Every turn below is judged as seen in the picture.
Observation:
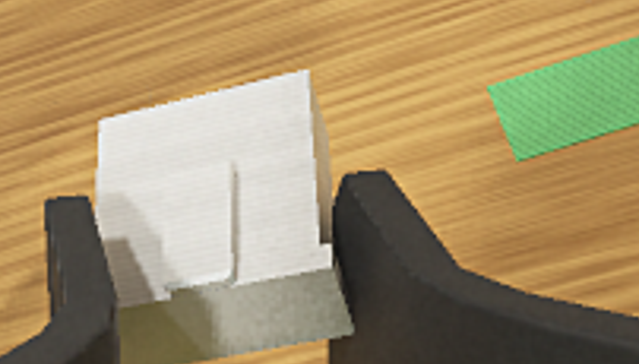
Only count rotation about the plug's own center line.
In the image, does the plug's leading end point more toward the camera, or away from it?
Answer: Away
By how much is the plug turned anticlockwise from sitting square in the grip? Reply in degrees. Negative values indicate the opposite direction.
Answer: 20
